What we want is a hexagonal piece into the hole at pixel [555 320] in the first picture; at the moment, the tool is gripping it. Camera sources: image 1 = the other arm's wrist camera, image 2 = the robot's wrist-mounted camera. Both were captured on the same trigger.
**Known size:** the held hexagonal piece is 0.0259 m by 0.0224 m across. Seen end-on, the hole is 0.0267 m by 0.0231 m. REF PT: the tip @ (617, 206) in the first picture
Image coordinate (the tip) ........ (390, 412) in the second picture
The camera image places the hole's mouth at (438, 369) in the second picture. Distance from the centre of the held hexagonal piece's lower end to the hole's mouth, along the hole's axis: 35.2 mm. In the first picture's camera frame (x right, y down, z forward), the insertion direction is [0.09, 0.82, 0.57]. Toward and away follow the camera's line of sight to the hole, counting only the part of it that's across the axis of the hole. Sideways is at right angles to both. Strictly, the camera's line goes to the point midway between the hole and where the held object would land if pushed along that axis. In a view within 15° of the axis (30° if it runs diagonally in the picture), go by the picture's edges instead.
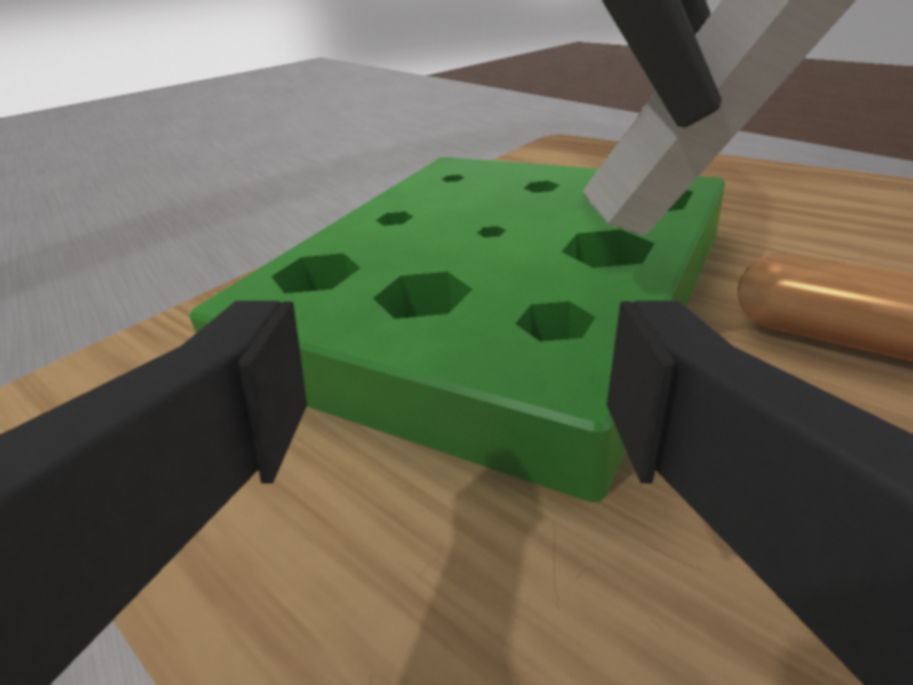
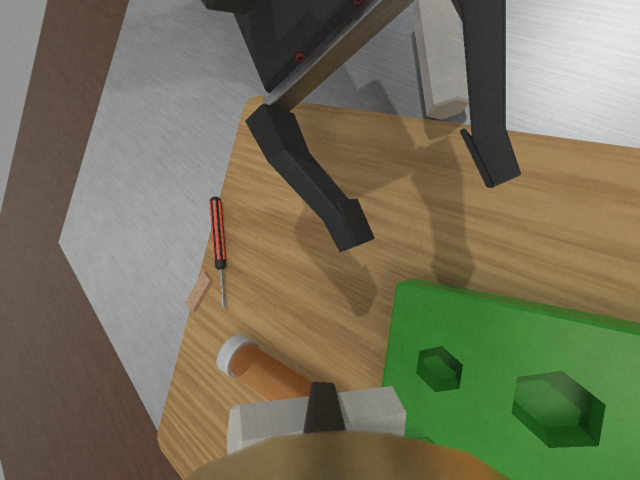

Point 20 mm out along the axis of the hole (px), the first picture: (555, 266)
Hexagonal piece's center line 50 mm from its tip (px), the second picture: (294, 429)
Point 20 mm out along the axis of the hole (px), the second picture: (431, 382)
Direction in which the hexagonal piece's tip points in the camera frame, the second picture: [0.90, 0.11, 0.42]
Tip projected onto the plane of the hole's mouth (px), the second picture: (410, 384)
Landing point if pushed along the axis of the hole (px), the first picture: (610, 306)

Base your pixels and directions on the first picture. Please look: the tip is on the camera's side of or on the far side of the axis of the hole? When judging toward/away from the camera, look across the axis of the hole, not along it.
Far side

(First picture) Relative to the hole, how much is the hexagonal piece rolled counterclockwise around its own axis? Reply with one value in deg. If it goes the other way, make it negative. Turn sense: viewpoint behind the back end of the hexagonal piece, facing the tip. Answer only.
4

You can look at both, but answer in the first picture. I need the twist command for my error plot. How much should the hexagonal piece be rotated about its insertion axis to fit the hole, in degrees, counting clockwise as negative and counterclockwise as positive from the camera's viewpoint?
-4°

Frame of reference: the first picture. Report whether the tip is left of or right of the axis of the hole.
Right

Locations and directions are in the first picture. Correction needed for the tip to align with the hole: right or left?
Left

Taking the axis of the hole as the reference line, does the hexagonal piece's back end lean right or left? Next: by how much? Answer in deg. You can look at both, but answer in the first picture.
Right, 31°

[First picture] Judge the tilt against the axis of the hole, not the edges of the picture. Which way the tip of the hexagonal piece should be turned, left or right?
It should be turned to the right.

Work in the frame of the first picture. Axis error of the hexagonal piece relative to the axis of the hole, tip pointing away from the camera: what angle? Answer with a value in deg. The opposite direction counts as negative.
12

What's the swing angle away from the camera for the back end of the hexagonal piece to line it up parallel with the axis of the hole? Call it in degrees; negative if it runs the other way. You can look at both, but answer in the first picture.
12
